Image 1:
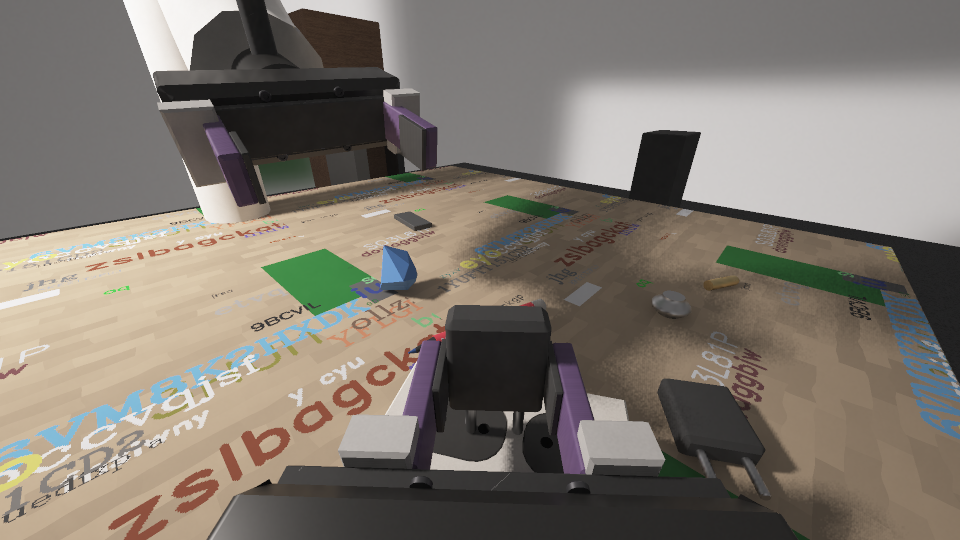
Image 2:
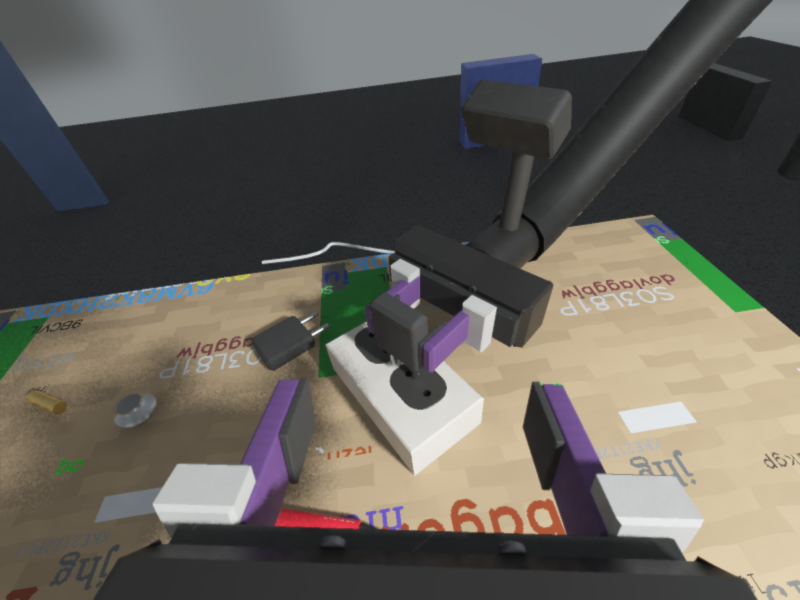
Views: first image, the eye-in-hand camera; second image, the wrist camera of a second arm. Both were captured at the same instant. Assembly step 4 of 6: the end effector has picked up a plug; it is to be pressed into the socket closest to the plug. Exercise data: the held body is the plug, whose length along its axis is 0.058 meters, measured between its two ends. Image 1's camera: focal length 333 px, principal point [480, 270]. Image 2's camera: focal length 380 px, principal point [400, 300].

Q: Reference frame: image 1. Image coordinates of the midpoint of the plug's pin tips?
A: [494, 430]
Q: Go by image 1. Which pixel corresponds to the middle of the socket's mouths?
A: [462, 423]
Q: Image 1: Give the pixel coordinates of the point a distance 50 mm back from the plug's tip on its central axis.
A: [497, 332]
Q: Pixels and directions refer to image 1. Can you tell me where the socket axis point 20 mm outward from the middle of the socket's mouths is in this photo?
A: [461, 389]
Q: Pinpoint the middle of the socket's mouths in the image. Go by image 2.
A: [417, 383]
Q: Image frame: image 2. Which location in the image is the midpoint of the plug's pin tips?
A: [404, 369]
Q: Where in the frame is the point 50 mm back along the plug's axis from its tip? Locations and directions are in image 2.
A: [398, 317]
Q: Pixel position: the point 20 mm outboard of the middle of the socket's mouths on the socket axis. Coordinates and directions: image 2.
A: [415, 364]
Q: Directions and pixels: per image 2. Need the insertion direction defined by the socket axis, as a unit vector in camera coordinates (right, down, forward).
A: [0.09, 0.72, 0.69]
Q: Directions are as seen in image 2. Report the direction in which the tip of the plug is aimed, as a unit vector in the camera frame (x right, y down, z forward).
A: [0.08, 0.72, 0.69]
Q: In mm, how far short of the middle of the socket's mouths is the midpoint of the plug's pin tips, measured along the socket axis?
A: 0.2 mm
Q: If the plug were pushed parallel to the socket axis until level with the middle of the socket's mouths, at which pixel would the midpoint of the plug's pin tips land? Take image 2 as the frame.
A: [404, 369]
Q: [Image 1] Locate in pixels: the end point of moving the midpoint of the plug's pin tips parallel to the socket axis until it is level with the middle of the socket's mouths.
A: [494, 430]
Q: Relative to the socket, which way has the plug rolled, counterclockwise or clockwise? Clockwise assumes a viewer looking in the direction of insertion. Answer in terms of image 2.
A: Counterclockwise
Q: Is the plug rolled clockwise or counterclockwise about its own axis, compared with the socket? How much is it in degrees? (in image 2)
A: Counterclockwise, 12°
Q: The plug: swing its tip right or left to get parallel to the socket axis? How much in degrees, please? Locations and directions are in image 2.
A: 0°
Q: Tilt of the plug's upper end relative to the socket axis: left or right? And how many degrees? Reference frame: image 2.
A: 0°
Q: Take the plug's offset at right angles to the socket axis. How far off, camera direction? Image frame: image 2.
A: 11.7 mm too far from the camera.
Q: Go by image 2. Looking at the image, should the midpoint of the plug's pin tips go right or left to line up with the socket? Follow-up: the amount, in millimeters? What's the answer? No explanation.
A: Right, 7.4 mm
